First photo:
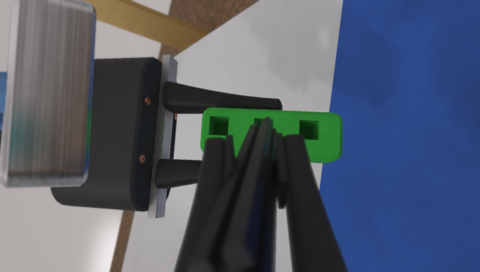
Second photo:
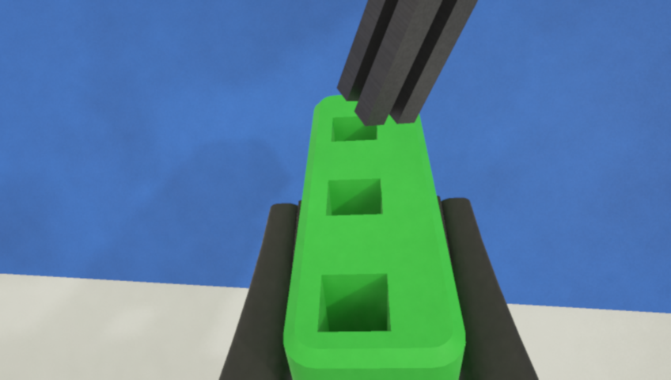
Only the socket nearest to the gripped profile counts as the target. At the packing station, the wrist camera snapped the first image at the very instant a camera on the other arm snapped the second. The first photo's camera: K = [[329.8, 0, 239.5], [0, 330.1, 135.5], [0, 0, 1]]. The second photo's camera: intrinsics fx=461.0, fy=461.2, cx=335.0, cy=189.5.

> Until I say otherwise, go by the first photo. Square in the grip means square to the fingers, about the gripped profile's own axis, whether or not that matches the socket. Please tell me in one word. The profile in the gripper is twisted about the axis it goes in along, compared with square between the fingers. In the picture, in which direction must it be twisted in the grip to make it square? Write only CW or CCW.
CW
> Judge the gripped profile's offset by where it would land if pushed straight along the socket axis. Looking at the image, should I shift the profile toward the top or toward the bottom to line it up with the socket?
Shift it toward the top of the image.
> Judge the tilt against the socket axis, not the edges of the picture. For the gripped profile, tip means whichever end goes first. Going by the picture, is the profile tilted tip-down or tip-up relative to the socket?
tip-up
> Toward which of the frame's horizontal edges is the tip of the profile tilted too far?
Toward the top edge
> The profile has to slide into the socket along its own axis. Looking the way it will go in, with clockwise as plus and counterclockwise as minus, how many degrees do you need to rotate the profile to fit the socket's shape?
+30°
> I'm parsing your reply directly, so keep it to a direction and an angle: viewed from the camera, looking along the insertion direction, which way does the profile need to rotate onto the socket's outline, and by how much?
clockwise 30°
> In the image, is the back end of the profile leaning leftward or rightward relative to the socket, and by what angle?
Leftward, 4°
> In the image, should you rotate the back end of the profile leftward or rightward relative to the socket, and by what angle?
Rightward, 4°
